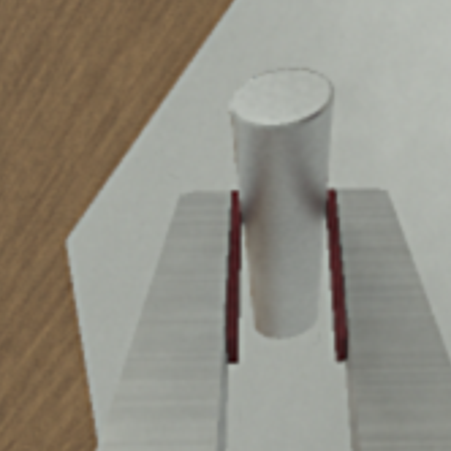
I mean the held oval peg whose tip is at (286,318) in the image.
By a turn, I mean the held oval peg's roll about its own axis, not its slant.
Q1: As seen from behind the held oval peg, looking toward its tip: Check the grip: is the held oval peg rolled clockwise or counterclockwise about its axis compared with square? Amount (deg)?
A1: counterclockwise, 13°

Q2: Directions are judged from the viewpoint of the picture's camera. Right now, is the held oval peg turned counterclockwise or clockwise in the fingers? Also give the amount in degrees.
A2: counterclockwise, 13°

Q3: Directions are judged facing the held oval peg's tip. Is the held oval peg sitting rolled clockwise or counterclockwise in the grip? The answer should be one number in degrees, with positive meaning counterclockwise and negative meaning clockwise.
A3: -13
